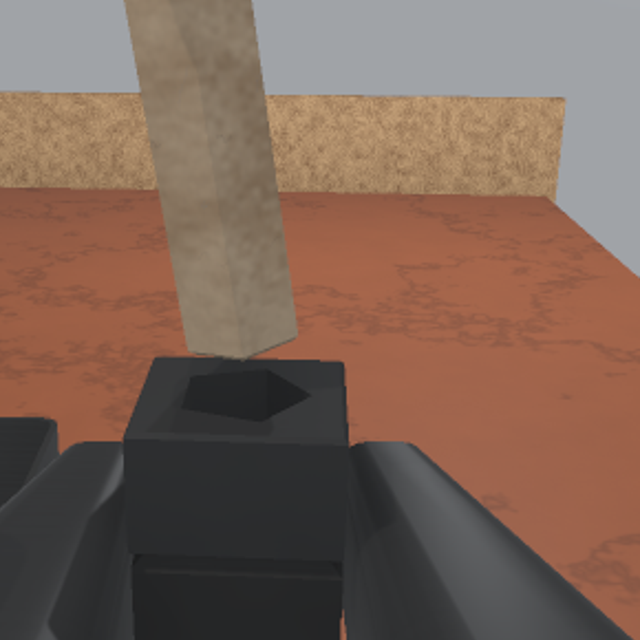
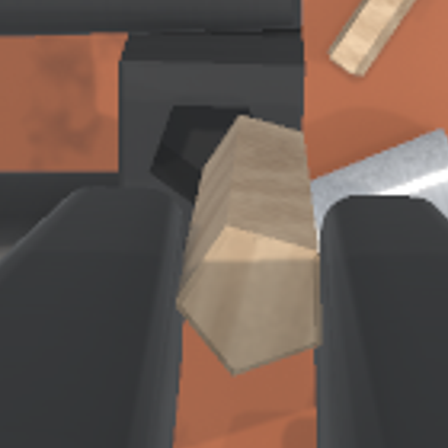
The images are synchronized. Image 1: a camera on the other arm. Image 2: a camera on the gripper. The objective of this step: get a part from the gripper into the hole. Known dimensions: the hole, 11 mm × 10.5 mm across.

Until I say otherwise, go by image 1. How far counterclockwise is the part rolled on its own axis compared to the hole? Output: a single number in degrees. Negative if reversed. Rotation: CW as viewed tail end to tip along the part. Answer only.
-14
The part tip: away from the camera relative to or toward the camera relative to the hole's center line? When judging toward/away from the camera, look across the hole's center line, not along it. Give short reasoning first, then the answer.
Image 1: tip at (243,342), hole at (242,393)
Image 2: tip at (259,165), hole at (209,155)
Let g be the gap along the axis, d the offset away from image 1's camera, and s the offset to the right in image 1
s ≈ 0.1 mm
In image 1 it looks 4.4 mm out along the axis: 0.92 g + 0.4 d = 4.4
In image 2 it looks 4.5 mm across the axis (right is positive): 0.99 d + 0.16 s = 4.5
Solving: g = 2.8 mm, d = 4.5 mm
So: away
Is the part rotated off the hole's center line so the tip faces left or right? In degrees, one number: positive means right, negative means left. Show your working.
Tip at (243,342)
20 mm back along its center line: (205,104)
If it were straight, that would be at (244,102)
The difference has a component of 38.7 px left
At about 12.8 px/mm, that's 38.7 / 12.8 = 3.0 mm
Its tail end leans asin(3.0 / 20) = 9° that way, so its tip points right
So: 9
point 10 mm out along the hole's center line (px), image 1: (242,277)
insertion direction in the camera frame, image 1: [0.00, 0.92, 0.39]
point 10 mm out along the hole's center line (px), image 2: (205,194)
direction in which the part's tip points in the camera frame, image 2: [0.01, -0.13, 0.99]
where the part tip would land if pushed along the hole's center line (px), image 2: (259,155)
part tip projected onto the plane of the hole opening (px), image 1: (243,372)
